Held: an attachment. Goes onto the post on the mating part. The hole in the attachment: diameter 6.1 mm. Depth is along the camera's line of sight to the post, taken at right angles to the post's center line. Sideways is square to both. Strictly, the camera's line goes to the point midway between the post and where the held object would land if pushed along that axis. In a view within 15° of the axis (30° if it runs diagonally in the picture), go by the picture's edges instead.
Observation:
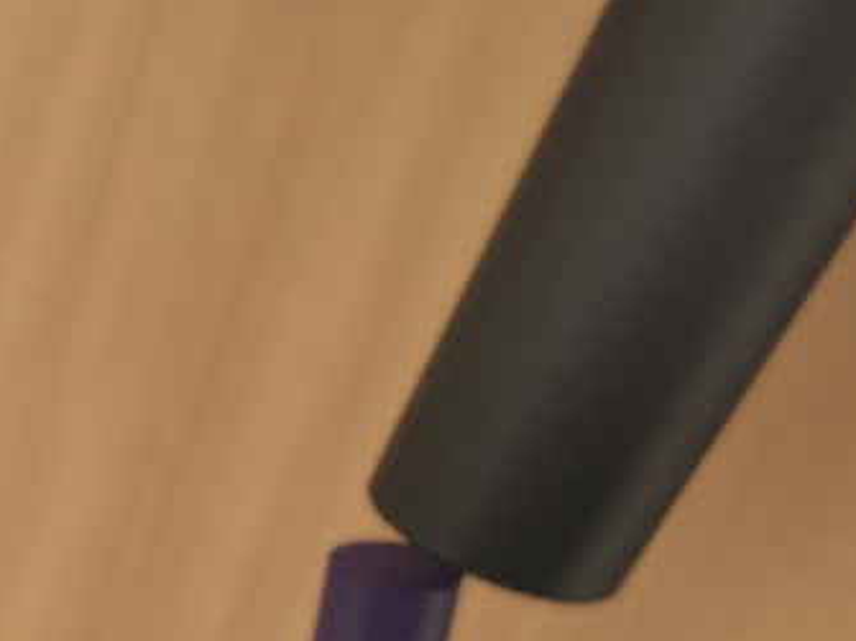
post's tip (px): (395, 565)
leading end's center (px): (487, 538)
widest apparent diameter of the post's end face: 139 px
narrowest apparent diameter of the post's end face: 50 px
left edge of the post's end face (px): (327, 553)
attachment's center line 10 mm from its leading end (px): (617, 309)
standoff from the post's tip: 1.4 mm
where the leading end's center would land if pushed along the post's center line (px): (479, 570)
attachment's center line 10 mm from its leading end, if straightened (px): (548, 296)
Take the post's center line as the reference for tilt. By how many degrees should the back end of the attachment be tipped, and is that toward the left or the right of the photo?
14°, toward the left.
